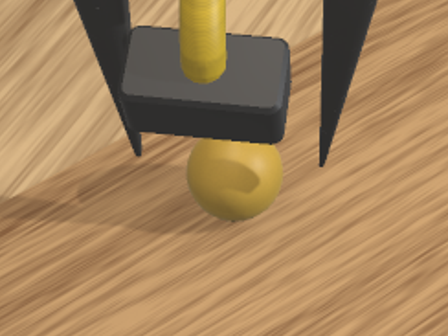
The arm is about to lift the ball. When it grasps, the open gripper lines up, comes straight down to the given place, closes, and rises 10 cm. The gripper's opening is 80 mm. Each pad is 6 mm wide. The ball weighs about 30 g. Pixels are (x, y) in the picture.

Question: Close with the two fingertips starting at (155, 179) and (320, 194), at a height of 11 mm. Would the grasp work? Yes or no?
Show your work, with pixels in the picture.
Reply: Way in: clear.
The fingers overlap it by 34 mm from their tips.
Width at the pads: 45 mm
Once gripped, the pads press on it head-on.
Weight: about 30 g
Center of mass: (234, 173), 2 mm horizontally from the middle of where it's gripped
The pads can hold that.
Answer: Yes
